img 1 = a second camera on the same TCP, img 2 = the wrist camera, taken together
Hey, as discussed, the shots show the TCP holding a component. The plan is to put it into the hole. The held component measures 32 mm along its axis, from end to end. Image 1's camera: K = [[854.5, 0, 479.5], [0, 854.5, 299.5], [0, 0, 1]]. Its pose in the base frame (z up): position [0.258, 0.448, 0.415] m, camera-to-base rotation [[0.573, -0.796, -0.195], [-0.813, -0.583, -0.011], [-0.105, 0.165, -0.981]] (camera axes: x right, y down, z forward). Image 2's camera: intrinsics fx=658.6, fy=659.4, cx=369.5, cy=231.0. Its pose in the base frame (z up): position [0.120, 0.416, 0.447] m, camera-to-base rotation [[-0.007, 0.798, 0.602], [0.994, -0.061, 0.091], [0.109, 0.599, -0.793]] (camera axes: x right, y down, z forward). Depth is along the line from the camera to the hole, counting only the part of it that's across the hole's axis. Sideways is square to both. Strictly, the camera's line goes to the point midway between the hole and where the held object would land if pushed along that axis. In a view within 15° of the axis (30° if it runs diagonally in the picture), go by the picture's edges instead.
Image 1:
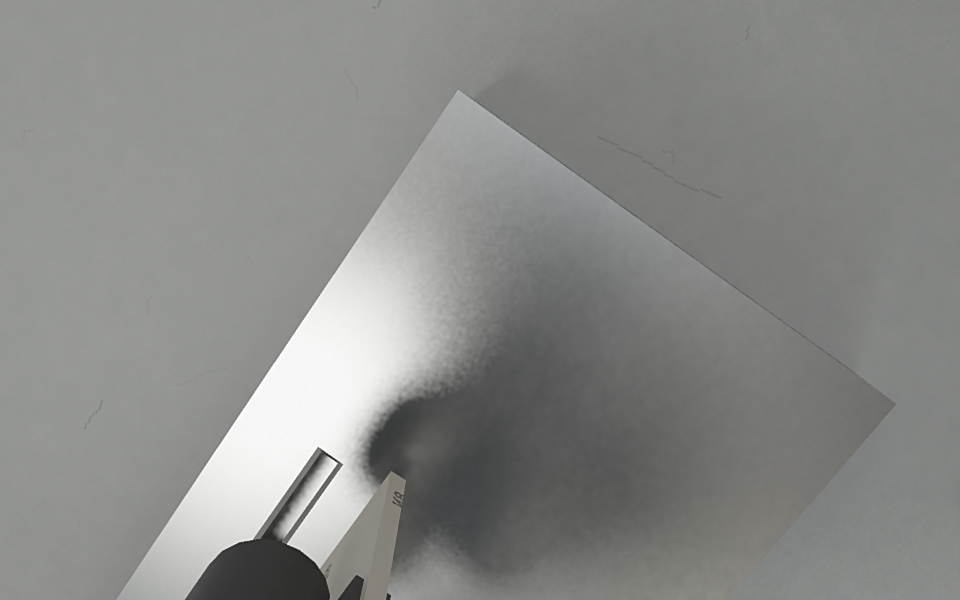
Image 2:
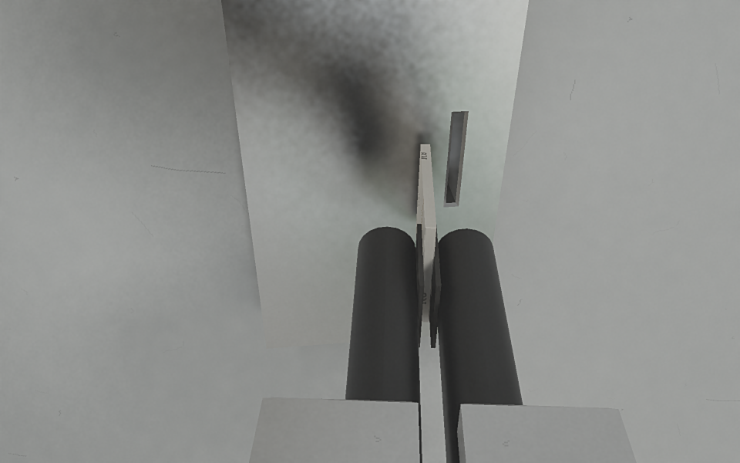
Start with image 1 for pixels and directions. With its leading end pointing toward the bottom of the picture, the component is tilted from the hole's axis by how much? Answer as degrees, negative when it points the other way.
-6
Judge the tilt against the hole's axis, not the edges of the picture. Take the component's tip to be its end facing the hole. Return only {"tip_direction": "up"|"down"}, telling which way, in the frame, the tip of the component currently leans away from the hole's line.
{"tip_direction": "up"}
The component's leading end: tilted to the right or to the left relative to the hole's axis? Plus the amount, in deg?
left, 6 degrees
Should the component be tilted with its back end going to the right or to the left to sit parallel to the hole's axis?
left
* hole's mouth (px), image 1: [275, 533]
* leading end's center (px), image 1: [344, 549]
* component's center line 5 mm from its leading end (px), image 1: [337, 572]
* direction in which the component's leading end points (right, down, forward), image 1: [-0.01, -0.26, 0.97]
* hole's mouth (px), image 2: [455, 161]
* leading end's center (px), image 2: [422, 189]
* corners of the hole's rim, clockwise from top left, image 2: [454, 114], [465, 113], [456, 204], [446, 204]
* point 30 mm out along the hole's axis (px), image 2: [487, 239]
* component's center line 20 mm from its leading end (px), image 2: [425, 240]
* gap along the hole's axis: 0.30 cm
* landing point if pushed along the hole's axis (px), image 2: [420, 182]
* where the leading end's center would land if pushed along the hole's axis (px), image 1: [350, 538]
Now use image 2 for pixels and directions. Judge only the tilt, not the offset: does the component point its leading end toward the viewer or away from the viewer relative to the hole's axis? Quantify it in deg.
away, 4 degrees
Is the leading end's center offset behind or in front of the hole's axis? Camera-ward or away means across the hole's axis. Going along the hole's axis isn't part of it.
behind
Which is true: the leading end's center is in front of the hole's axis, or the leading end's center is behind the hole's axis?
behind
